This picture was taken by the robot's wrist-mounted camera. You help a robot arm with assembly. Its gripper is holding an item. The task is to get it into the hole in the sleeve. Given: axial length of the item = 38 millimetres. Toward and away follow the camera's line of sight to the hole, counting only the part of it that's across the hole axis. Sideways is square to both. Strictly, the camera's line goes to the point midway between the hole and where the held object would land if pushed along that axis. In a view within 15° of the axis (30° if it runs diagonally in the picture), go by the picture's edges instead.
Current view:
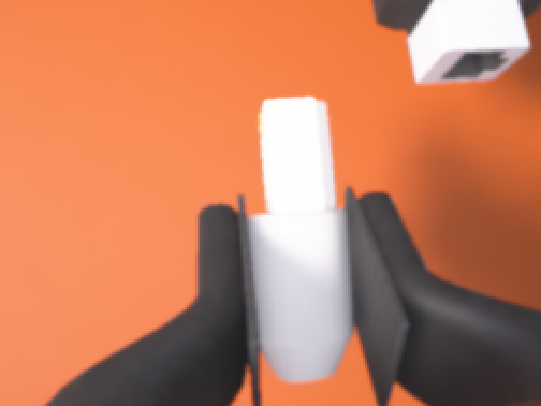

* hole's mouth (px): [471, 65]
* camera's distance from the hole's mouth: 8.7 cm
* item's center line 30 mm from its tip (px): [301, 316]

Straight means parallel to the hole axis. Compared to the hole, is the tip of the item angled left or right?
Right.

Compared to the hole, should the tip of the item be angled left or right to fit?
Left.

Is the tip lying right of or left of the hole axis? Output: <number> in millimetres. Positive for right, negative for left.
-29.1

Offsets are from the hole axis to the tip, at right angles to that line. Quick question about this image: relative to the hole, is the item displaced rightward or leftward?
It's displaced leftward.
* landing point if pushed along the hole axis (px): [281, 76]
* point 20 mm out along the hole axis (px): [493, 192]

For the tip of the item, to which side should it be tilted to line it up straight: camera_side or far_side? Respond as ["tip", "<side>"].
["tip", "far_side"]
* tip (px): [284, 107]
